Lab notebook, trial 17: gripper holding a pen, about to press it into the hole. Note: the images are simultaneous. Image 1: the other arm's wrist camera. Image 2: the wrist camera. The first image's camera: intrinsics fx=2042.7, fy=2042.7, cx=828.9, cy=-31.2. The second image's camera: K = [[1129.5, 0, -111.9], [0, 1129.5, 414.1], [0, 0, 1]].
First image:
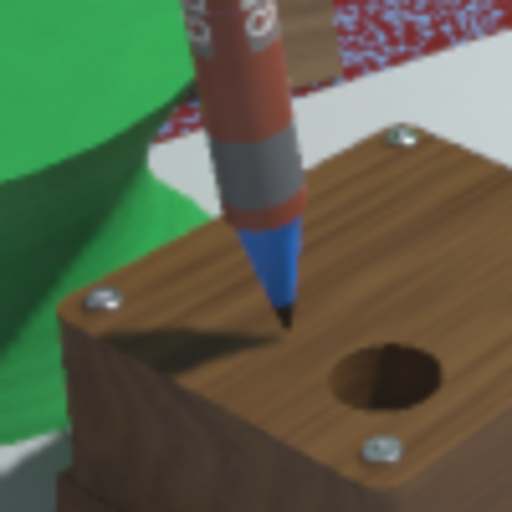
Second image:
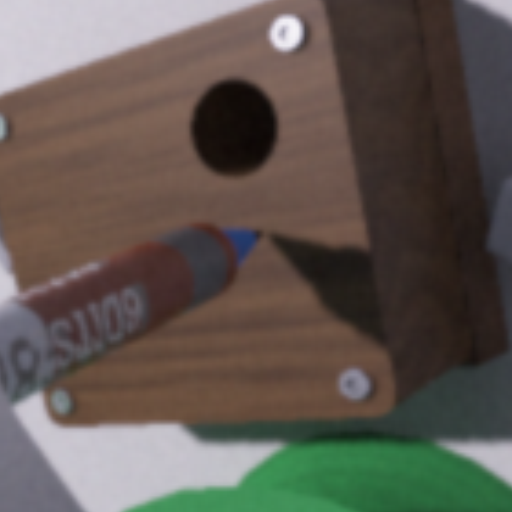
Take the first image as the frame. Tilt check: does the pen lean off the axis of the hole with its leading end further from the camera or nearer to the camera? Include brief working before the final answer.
If it were straight, the pen would be seen about 55° from end-on
It's seen about 51° from end-on
Its tail end leans 55 - 51 = 4° nearer to the camera, so its leading end points further from the camera
Final answer: Further

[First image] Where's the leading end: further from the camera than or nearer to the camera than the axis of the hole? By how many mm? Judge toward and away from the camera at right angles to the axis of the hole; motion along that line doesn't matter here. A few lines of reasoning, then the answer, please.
The first image: leading end at [287, 327], hole at [386, 377]
The second image: leading end at [259, 233], hole at [233, 129]
Let g be the gap along the axis, d the offset away from the first image's camera, and s the offset to the right in the first image
s ≈ -12.6 mm
In the first image it looks 7.4 mm out along the axis: 0.8 g + 0.59 d + 0.02 s = 7.4
In the second image it looks 16.3 mm across the axis (down is positive): 0.73 d - 0.69 s = 16.3
Solving: g = 1.9 mm, d = 10.4 mm
Final answer: 10.4 mm further

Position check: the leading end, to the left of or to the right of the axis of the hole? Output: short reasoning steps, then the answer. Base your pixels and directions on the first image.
Leading end at [287, 327], hole at [386, 377]
Gap along the axis ≈ 1.7 mm
Pushed straight in, it lands at [288, 338]
Its miss has a component of 96.9 px to the left
Scale that way ≈ 7.68 px/mm
Offset = 96.9 / 7.68 = 12.6 mm
Final answer: Left

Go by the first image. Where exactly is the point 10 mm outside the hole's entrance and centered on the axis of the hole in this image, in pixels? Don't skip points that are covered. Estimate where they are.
[384, 314]

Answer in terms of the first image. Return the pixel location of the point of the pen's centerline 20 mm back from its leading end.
[265, 209]

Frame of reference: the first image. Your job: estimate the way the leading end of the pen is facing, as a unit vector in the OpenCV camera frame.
[0.01, 0.86, 0.51]

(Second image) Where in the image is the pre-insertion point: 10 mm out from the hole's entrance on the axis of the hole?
[197, 138]

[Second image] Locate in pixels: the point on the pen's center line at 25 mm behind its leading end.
[187, 267]

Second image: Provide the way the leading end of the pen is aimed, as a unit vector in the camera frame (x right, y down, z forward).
[0.63, -0.30, 0.71]

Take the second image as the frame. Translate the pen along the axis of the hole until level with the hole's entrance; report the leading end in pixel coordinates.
[265, 231]
